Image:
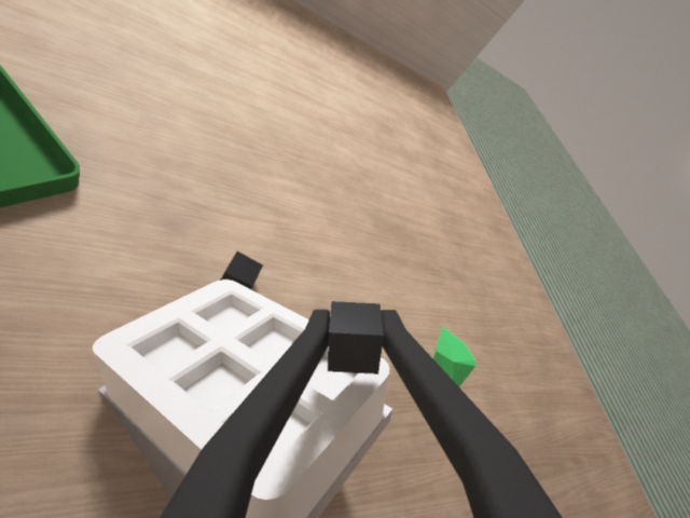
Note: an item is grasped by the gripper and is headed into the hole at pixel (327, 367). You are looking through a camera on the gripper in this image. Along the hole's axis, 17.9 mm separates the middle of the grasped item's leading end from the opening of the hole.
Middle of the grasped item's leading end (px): (352, 355)
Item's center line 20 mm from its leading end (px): (355, 319)
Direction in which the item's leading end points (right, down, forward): [-0.05, 0.88, 0.47]
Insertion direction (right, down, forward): [-0.05, 0.88, 0.47]
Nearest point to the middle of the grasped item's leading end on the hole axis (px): (328, 338)
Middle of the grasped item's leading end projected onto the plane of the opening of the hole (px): (350, 384)
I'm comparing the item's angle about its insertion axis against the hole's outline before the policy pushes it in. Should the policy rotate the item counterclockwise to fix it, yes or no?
No.
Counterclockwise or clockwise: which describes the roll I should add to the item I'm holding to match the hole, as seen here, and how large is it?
Clockwise, 35°.
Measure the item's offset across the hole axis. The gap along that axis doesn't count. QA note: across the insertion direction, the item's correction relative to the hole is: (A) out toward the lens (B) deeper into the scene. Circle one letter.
B
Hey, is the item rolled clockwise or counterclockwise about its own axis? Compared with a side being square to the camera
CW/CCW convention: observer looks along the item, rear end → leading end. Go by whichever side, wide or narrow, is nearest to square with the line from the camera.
Counterclockwise
